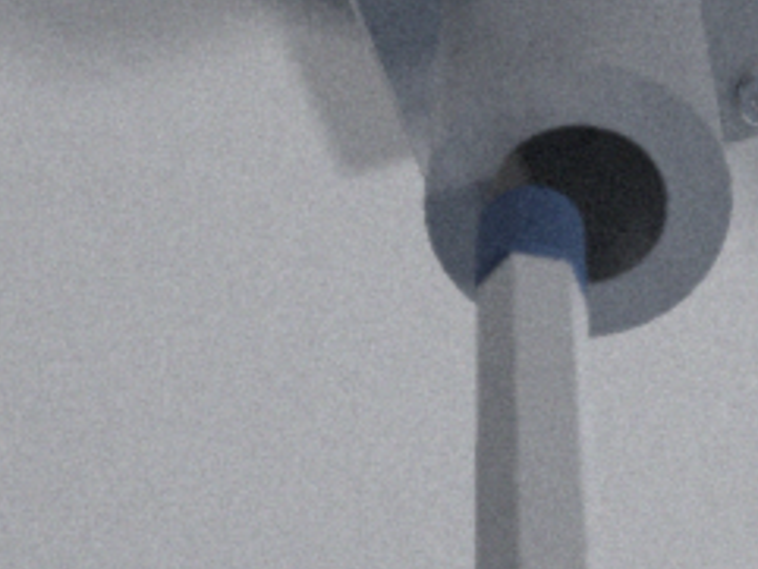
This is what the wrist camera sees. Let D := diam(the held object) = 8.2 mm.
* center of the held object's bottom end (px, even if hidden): [529, 224]
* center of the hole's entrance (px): [577, 207]
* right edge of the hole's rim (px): [668, 205]
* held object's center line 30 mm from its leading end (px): [537, 477]
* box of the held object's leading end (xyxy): [489, 190, 569, 258]
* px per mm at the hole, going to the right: 13.0
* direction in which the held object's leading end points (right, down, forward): [-0.03, -0.65, 0.76]
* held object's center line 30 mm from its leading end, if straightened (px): [528, 450]
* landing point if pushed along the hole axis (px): [529, 216]
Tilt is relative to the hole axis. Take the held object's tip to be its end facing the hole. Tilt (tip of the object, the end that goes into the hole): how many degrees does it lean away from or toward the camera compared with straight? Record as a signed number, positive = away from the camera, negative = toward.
-4.3°
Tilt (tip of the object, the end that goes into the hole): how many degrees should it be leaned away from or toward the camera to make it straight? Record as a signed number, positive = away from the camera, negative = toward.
4.3°
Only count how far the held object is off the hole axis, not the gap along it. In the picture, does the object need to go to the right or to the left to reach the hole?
It needs to go to the right.
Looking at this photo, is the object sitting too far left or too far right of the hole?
It's sitting too far left.
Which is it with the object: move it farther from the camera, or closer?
Move it closer to the camera, 1 mm.
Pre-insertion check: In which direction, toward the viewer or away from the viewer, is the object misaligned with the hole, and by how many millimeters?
Away from the viewer, 1 mm
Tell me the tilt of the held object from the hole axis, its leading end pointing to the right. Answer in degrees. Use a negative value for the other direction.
-1.0
